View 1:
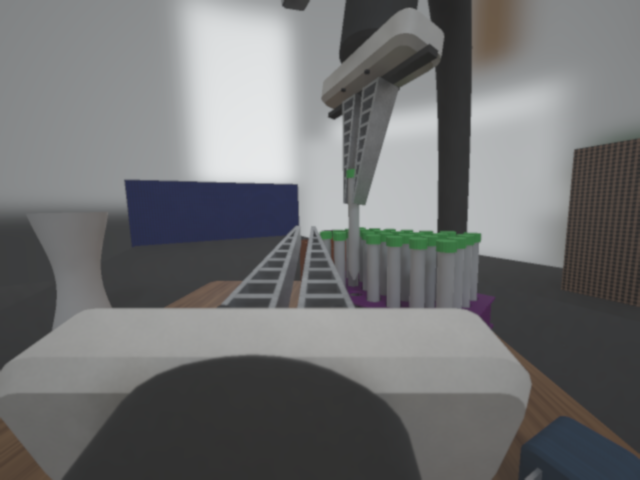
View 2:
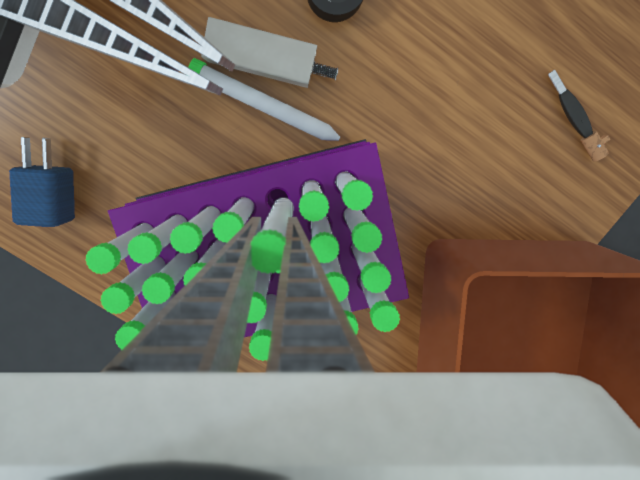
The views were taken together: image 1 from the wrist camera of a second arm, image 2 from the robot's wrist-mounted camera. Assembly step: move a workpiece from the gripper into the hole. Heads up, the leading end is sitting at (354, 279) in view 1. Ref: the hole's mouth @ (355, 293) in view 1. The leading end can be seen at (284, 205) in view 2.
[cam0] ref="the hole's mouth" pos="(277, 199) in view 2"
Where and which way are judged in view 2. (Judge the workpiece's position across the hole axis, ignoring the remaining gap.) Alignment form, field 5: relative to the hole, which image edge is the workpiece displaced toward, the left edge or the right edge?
Right edge
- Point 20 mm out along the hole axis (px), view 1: (355, 272)
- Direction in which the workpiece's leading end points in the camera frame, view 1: [0.02, 0.99, 0.12]
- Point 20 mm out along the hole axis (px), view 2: (275, 205)
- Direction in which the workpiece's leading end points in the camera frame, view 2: [0.00, -0.22, 0.98]
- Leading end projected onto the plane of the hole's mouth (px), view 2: (285, 201)
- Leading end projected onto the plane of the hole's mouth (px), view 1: (354, 291)
